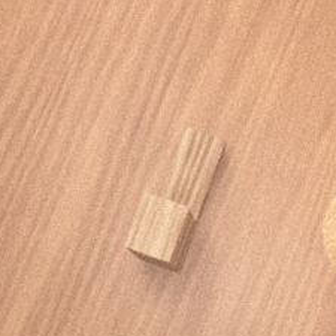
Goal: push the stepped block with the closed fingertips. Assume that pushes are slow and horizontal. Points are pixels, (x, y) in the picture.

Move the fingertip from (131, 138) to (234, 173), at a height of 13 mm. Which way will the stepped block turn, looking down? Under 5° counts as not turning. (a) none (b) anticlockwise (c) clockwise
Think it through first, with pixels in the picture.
In the picture, it goes mostly right.
The center of mass is at (172, 217).
The push's line passes above the center of mass.
Pushing right, above the center of mass, turns it clockwise.
Answer: c
